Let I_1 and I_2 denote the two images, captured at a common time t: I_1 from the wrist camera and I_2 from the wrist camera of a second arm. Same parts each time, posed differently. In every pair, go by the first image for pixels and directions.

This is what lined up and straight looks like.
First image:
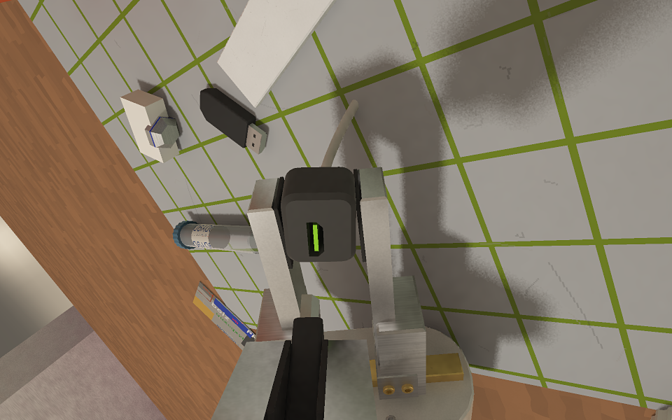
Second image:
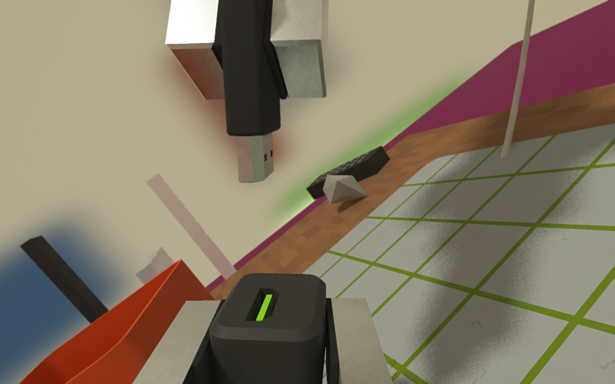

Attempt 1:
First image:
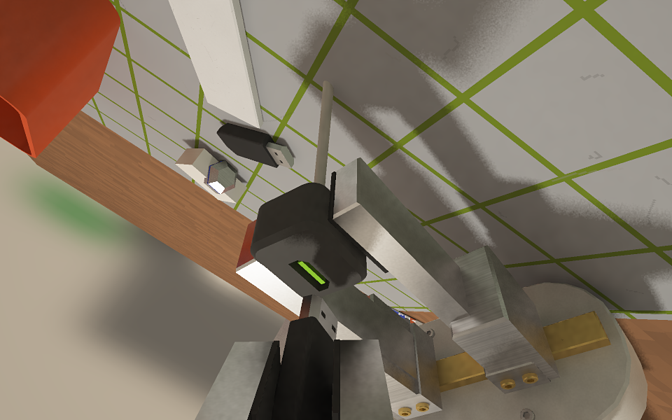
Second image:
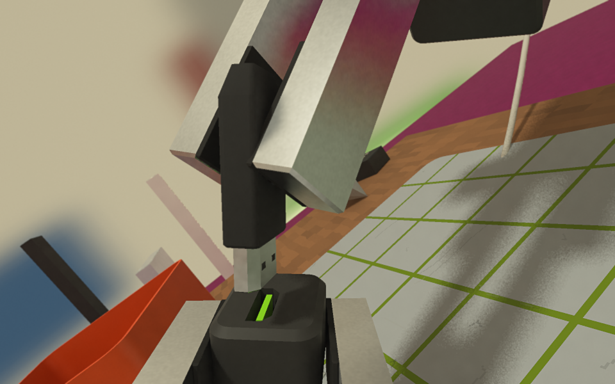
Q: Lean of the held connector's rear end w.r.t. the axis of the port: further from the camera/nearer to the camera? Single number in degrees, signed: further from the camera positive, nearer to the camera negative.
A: -5.2

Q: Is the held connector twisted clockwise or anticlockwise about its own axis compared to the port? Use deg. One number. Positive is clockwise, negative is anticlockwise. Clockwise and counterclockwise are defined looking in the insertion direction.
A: 7.3

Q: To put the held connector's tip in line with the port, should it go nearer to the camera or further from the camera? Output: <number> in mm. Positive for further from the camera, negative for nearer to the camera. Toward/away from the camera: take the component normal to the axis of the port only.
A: -4.3

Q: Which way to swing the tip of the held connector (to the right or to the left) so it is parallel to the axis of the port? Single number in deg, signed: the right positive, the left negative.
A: -4.2

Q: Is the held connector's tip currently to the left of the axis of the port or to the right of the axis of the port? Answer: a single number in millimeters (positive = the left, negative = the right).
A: -3.6
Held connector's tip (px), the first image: (322, 310)
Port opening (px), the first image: (311, 275)
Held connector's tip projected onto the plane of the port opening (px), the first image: (324, 285)

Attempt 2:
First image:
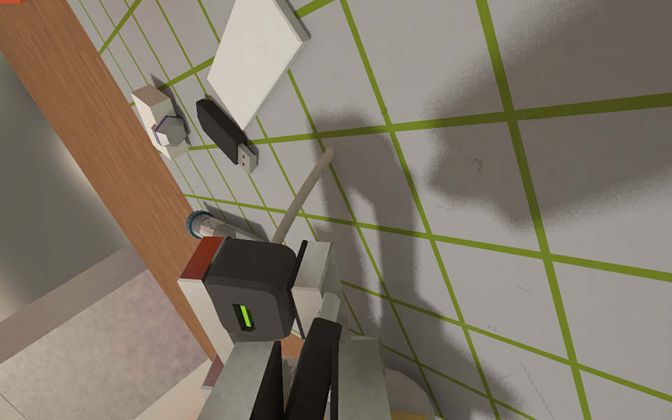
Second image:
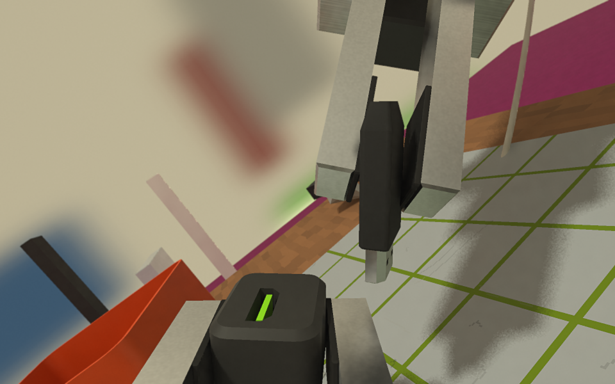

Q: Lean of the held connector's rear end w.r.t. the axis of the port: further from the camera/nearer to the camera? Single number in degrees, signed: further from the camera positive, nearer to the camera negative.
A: 0.0

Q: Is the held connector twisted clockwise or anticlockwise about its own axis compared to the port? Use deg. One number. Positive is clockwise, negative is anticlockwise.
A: 15.7

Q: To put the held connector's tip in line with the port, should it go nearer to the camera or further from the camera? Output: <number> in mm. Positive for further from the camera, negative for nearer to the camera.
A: 21.6

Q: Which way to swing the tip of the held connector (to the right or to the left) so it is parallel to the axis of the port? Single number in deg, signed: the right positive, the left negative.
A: 0.0

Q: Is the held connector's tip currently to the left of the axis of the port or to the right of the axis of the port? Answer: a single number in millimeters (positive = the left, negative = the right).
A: -21.3
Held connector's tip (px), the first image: (328, 307)
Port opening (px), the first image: (244, 318)
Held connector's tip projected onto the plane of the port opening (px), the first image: (329, 302)

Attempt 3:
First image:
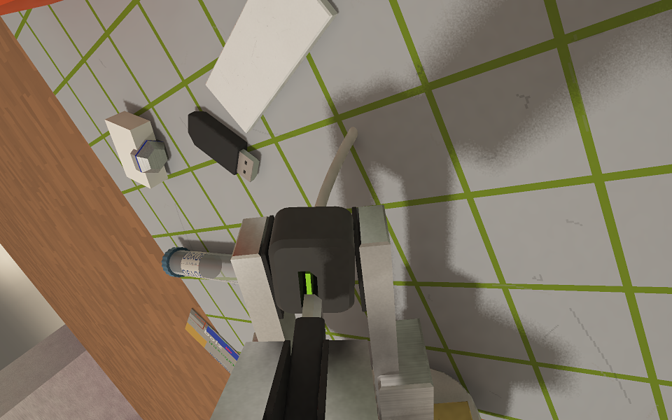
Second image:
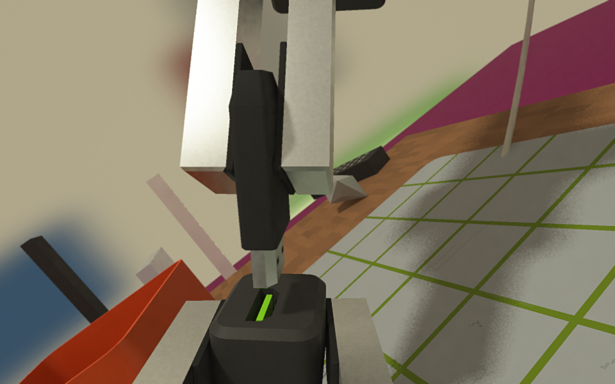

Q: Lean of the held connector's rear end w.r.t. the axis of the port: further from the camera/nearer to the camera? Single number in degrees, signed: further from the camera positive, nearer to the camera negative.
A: 1.6

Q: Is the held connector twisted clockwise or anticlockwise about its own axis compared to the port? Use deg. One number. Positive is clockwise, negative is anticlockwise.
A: 0.0

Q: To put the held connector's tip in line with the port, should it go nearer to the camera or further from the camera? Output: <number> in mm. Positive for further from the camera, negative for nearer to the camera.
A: -0.2

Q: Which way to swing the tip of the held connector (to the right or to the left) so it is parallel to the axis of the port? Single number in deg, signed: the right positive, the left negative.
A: -1.3

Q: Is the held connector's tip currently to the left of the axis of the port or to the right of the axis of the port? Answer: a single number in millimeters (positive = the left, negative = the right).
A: -1.9
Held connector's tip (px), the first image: (314, 311)
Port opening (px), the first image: (308, 290)
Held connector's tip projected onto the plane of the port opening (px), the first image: (315, 290)

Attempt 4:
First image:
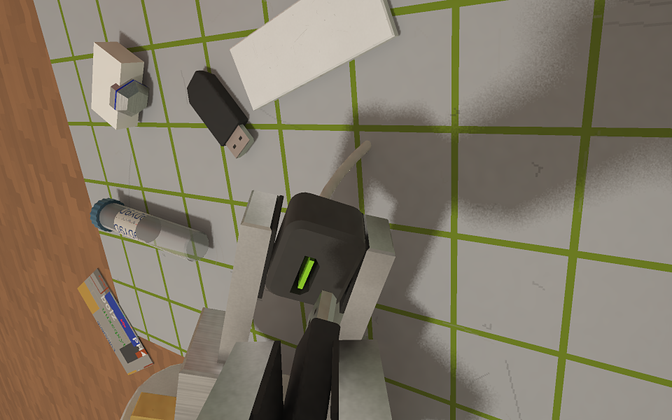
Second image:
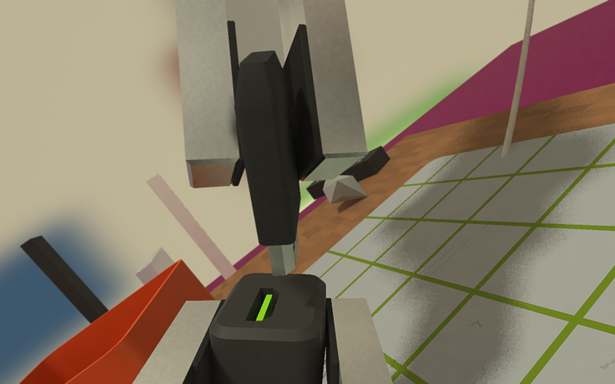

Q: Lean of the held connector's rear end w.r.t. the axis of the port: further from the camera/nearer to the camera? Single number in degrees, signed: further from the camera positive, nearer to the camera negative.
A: 13.9

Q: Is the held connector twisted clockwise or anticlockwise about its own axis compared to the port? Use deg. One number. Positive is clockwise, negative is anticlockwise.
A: -2.2

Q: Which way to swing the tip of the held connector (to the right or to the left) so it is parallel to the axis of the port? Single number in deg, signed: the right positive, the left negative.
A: -6.8

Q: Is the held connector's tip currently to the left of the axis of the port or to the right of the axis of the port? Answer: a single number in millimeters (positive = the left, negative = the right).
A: -5.4
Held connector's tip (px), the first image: (323, 304)
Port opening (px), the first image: (305, 276)
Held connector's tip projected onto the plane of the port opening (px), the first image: (324, 277)
